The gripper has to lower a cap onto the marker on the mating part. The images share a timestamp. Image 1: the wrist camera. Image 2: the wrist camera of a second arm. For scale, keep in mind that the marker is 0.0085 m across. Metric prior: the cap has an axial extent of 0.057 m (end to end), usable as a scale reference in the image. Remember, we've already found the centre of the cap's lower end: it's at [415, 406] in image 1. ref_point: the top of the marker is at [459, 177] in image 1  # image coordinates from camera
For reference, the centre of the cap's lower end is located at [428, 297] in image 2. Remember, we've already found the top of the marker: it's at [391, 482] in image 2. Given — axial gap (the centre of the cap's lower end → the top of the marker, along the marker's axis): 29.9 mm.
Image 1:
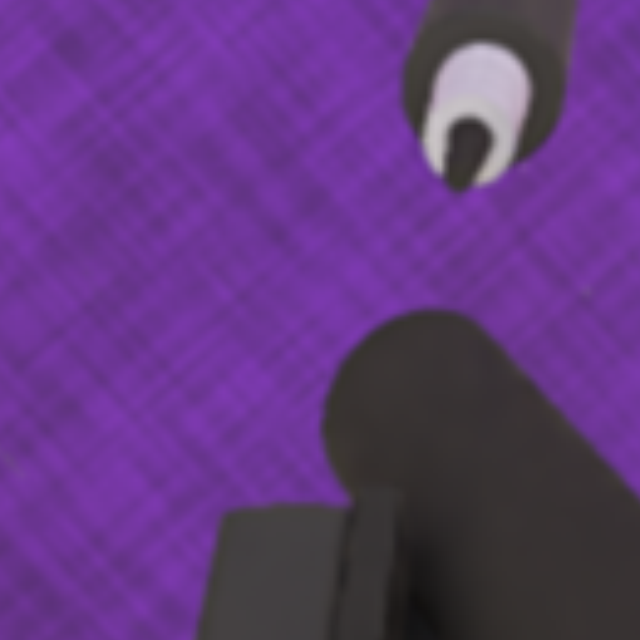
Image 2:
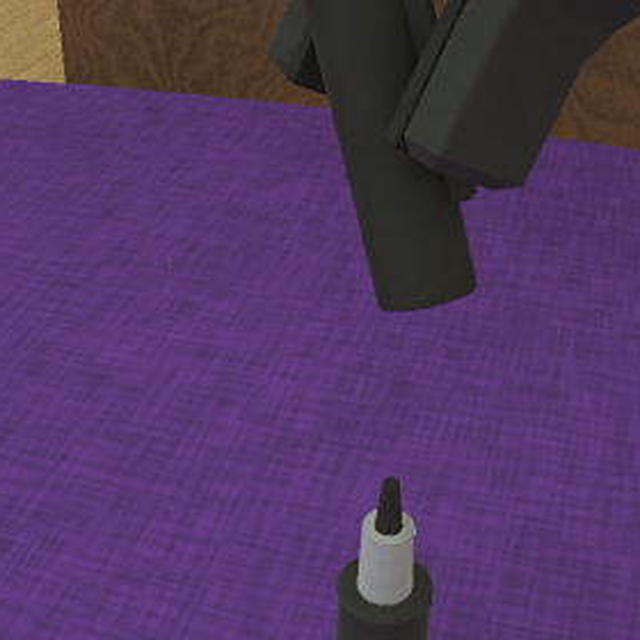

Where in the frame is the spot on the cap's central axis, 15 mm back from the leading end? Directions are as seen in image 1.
[497, 513]

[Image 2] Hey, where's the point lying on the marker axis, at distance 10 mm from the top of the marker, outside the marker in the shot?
[394, 429]

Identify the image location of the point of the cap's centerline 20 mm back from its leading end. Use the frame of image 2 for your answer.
[392, 143]

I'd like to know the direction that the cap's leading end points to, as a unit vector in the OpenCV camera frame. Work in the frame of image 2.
[0.24, 0.95, 0.20]

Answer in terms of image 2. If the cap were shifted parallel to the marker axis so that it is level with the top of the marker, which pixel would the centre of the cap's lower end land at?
[415, 472]

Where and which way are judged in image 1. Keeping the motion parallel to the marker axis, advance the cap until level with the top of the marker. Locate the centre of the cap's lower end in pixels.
[459, 229]

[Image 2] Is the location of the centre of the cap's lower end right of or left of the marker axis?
Right

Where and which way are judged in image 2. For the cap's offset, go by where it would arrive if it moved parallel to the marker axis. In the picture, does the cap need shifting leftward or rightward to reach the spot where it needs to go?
It needs shifting leftward.

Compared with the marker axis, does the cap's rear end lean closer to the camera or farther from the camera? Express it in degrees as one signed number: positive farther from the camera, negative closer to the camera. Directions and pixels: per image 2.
20

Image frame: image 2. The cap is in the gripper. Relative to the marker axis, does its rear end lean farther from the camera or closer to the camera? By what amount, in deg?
20° farther

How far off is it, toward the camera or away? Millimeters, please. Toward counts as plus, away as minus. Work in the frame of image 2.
-3 mm

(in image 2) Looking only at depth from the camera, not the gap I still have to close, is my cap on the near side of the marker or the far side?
It's on the far side.

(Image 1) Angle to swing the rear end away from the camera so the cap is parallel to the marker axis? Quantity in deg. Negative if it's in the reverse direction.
8
